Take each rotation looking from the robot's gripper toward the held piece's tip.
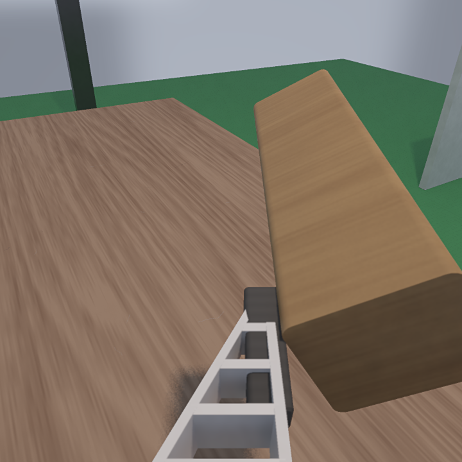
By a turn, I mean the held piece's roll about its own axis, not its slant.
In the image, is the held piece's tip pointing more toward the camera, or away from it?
away

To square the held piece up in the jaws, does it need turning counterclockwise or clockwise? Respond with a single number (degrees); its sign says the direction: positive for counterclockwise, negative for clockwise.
-28
